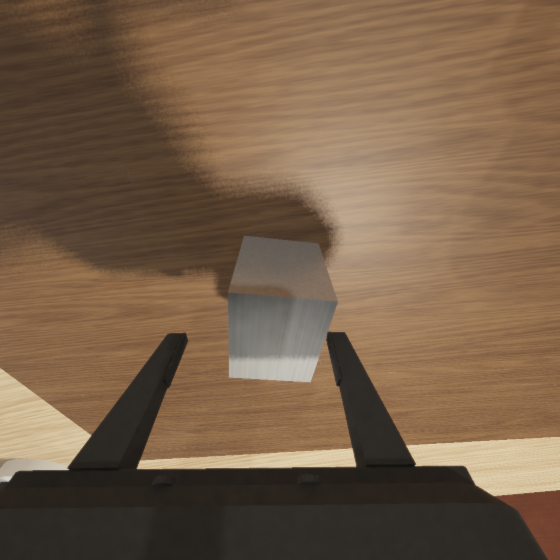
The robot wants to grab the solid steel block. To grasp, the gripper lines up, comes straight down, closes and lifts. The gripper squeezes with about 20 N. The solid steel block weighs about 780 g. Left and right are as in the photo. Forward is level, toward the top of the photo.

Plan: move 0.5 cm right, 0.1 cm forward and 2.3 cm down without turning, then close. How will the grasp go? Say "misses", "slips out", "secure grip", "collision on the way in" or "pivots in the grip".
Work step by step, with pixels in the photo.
Open fingertips: (208, 303) and (328, 302)
Their height above the table: 1.6 cm
Way in: clear.
The fingers overlap it by 3.3 cm from their tips.
Width at the pads: 4.0 cm
Once gripped, the pads press on it about 5° from head-on.
Weight: about 780 g
Center of mass: (276, 306), 0.5 cm horizontally from the middle of where it's gripped
The pads can hold that.
Answer: secure grip

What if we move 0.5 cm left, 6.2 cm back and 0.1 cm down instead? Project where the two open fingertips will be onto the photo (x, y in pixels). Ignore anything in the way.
(201, 402) and (306, 401)
